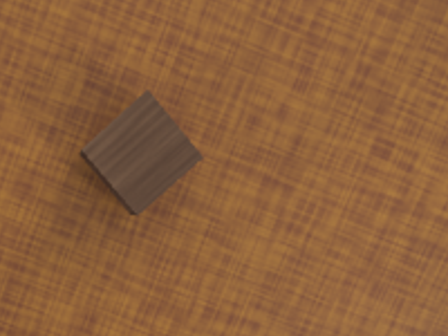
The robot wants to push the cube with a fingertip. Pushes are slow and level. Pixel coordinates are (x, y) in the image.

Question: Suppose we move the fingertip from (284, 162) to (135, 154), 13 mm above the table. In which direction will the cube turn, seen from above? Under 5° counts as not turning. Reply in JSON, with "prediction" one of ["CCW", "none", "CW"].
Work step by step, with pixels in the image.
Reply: In the image, it goes mostly left.
The center of mass is at (138, 155).
The push's line passes through the center of mass.
Pushing left, through the center of mass, slides it with almost no turn.
Answer: {"prediction": "none"}
